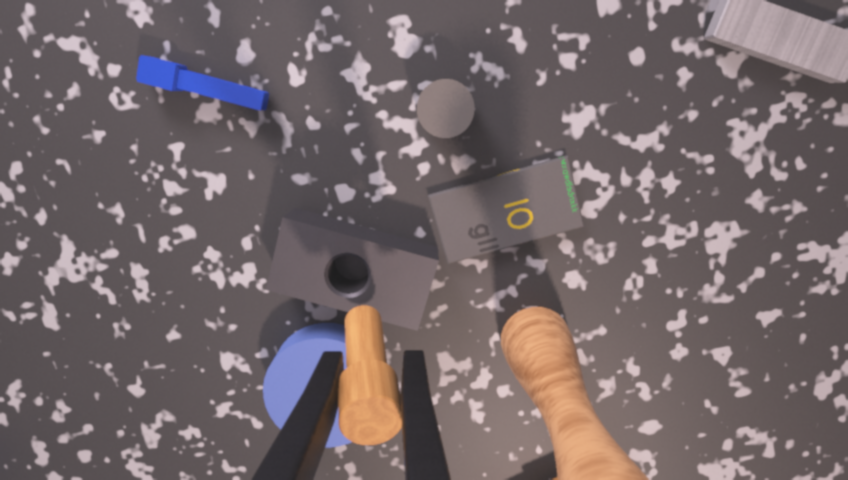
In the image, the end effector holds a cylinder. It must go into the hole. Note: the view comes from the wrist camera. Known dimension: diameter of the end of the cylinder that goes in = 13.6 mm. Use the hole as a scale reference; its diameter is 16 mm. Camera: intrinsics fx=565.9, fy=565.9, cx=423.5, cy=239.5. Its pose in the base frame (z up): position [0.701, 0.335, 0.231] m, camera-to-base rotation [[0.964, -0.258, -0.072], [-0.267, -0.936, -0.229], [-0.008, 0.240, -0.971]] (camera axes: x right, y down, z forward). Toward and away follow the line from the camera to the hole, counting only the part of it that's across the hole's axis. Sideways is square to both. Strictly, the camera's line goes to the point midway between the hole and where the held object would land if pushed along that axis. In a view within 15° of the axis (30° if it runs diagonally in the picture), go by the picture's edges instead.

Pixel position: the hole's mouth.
[347, 275]
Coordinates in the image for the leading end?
[363, 321]
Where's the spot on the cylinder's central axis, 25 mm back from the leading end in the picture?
[366, 362]
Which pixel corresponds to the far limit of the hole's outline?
[341, 293]
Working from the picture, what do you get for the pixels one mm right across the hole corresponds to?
2.6
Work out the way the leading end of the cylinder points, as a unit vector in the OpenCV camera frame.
[-0.14, -0.42, 0.90]
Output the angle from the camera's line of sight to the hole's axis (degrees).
19
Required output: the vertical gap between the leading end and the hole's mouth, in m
0.0123
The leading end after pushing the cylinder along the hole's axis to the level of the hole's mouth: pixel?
[366, 309]
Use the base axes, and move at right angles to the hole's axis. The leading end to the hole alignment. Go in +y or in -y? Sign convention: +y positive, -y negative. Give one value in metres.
0.0154
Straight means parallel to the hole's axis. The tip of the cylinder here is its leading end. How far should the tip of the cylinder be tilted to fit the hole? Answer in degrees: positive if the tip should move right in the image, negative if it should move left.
+12°
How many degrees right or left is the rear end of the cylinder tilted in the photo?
12° right.
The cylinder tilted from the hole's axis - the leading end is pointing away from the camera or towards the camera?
Towards
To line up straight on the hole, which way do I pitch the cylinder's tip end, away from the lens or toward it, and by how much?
Away from the lens, 7°
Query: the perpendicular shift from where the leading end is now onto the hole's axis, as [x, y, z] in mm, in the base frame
[-3.1, 15.4, 0.0]
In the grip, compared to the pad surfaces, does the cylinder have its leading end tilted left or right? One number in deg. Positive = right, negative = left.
-8
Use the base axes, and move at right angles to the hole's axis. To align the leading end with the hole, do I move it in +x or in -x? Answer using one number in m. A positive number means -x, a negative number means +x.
0.0031
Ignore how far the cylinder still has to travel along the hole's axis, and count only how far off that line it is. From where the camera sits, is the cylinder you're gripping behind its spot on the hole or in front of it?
Behind
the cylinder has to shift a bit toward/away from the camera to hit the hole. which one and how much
toward, 10.5 mm
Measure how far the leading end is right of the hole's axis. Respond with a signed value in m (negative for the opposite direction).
0.0116
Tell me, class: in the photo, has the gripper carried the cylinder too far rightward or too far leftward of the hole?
It has carried it too far rightward.
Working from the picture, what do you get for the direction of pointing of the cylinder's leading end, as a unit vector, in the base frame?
[-0.09, 0.22, -0.97]
